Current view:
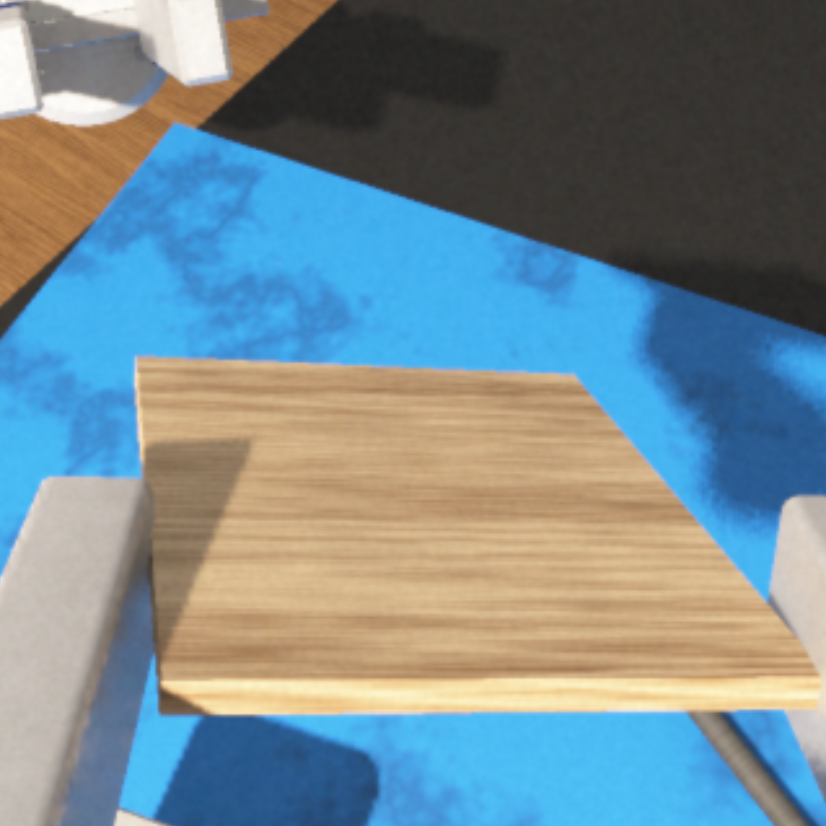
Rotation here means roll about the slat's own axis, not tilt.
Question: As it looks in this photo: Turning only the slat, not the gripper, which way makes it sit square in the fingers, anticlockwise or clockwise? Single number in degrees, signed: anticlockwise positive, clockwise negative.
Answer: 5
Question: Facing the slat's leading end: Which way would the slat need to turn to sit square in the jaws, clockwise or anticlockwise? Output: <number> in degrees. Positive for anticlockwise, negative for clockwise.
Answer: -5
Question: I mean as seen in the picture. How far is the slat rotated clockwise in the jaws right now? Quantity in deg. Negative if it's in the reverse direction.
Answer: 5
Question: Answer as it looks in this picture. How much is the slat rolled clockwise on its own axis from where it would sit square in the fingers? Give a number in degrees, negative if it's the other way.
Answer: 5
